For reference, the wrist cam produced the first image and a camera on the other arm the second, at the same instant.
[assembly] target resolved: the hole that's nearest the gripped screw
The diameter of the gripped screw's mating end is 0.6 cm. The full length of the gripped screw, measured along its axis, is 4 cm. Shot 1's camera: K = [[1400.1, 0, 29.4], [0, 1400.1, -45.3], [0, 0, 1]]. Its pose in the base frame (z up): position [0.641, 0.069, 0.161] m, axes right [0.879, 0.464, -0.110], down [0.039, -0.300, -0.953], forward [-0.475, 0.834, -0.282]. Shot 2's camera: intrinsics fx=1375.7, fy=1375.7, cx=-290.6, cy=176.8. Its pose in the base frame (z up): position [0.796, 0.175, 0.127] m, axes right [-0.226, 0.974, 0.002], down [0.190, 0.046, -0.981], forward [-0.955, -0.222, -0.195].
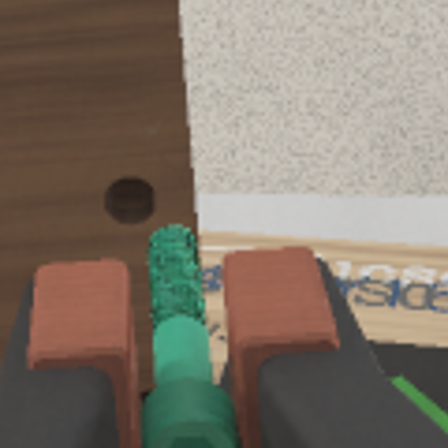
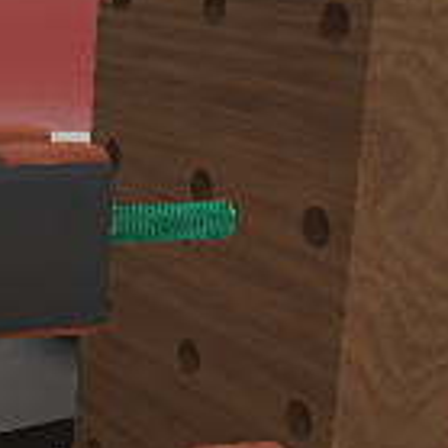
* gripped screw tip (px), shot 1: x=172, y=246
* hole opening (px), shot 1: x=130, y=201
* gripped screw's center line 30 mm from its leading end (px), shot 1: x=186, y=395
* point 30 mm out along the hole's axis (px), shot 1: x=139, y=322
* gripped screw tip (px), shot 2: x=225, y=219
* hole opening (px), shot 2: x=315, y=227
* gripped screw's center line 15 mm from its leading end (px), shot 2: x=135, y=224
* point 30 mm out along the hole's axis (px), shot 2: x=145, y=237
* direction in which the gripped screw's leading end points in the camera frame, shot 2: [0.98, -0.04, 0.20]
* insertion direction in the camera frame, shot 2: [0.98, -0.04, 0.22]
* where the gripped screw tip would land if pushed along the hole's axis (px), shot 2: x=336, y=213
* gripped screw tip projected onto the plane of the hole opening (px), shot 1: x=163, y=175
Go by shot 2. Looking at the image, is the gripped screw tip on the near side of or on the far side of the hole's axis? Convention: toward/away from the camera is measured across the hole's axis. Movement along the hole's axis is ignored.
near side
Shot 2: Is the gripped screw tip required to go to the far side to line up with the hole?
yes
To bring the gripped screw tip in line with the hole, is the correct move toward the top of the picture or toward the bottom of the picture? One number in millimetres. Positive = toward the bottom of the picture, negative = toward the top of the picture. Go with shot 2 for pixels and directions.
2.0
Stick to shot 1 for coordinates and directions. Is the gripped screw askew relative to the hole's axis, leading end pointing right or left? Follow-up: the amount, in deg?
right, 1°
